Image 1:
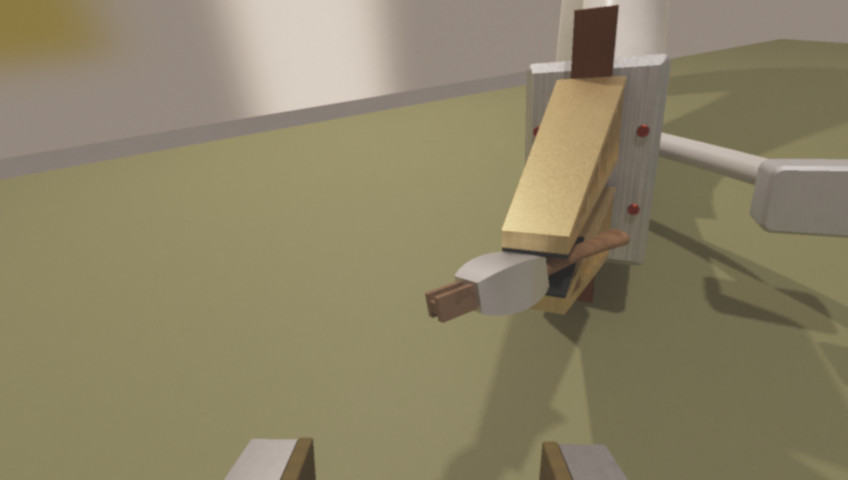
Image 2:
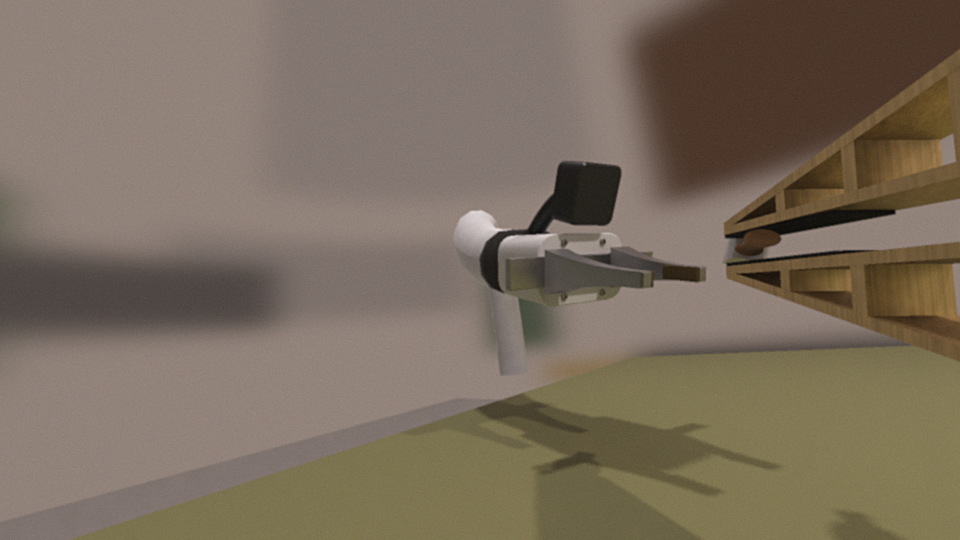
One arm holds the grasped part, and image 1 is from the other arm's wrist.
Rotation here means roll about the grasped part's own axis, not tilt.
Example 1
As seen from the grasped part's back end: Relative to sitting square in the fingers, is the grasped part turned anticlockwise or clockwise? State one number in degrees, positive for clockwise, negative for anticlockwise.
11

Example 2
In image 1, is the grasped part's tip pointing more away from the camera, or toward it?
toward

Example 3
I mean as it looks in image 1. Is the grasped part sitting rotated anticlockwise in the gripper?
yes

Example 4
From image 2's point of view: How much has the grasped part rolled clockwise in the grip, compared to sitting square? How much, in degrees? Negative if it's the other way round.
11
